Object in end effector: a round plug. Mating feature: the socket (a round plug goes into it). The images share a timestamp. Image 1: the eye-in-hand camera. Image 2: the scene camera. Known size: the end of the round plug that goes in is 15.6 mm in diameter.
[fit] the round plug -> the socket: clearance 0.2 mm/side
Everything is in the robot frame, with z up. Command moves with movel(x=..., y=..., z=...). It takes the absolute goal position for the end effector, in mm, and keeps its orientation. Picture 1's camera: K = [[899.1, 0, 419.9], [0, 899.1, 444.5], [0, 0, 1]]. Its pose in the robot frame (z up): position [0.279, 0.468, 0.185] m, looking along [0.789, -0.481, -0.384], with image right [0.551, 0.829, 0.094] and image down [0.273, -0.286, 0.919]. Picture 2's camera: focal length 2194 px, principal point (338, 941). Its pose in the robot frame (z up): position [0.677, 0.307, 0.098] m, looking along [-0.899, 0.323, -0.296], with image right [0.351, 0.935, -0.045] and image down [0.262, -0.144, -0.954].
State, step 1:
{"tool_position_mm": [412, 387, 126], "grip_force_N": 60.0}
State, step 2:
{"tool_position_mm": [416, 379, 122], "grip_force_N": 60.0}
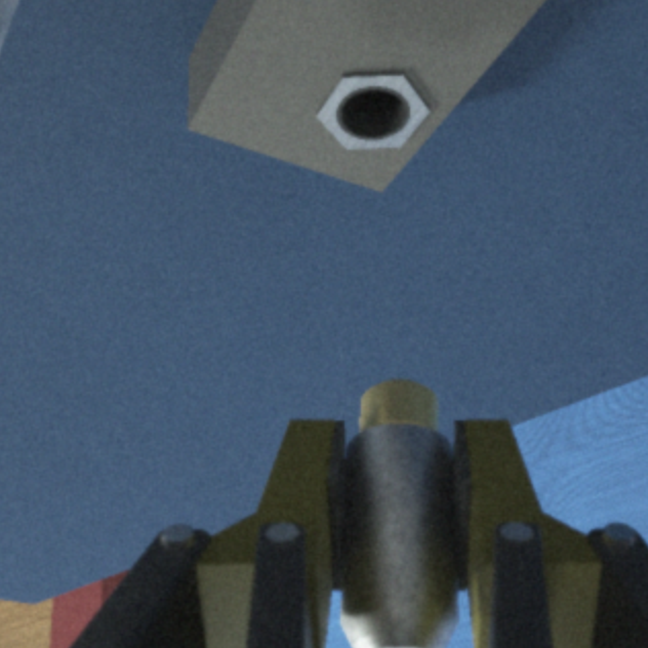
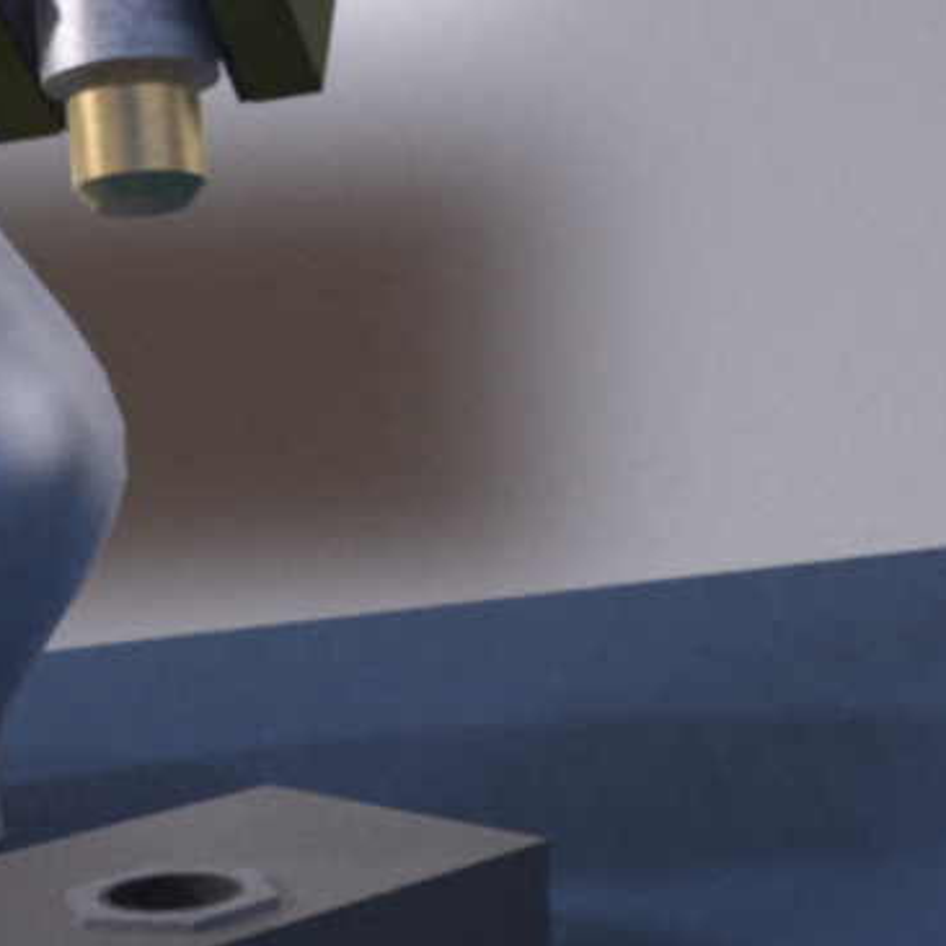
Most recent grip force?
60.0 N
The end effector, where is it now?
[416, 379, 122]
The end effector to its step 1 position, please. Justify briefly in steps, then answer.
Now at [416, 379, 122]
Move by [-4, 8, 4]
x: 416 - 4 = 412
y: 379 + 8 = 387
z: 122 + 4 = 126
=> movel(x=412, y=387, z=126)
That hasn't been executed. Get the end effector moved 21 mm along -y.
movel(x=416, y=358, z=122)
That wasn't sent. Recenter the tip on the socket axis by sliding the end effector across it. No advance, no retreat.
movel(x=423, y=375, z=122)
